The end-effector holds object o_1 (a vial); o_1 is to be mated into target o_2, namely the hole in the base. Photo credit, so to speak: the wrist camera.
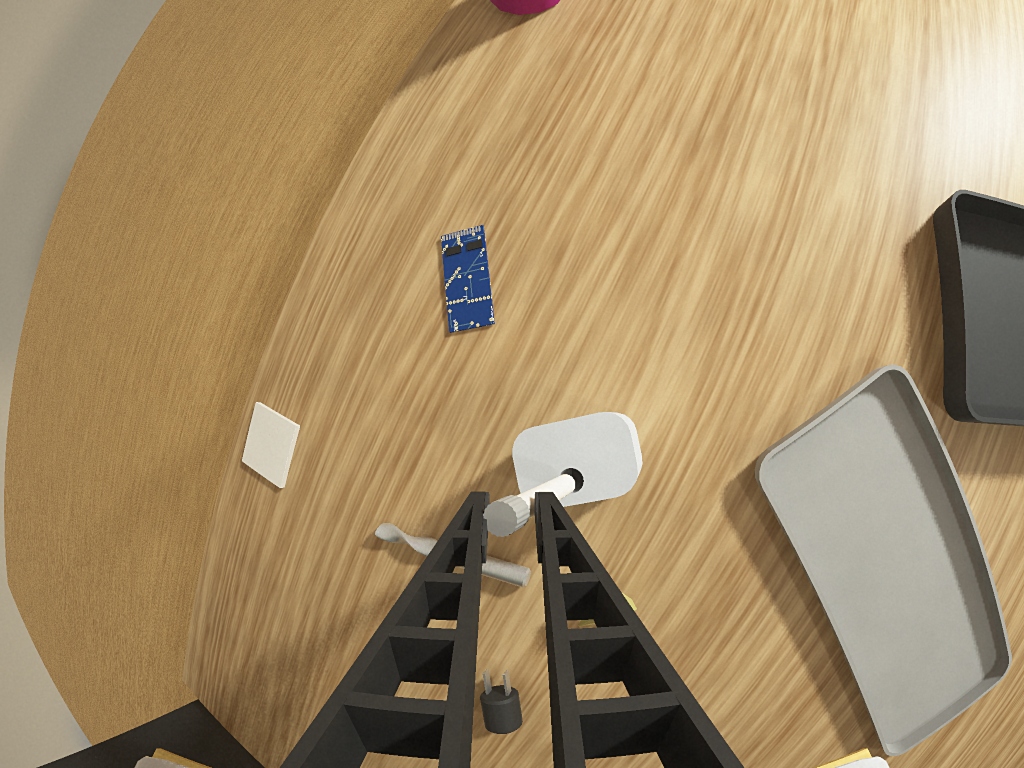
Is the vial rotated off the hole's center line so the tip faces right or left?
right
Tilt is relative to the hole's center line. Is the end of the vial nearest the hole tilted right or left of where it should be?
right
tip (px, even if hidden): (565, 484)
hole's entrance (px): (571, 480)
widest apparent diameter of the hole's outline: 26 px
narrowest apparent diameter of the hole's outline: 25 px
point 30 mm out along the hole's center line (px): (556, 490)
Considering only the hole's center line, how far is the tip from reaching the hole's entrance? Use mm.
Unclear from nearly end-on: probably 0 to 20 mm. A look from the side would settle it.
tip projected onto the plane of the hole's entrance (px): (569, 482)
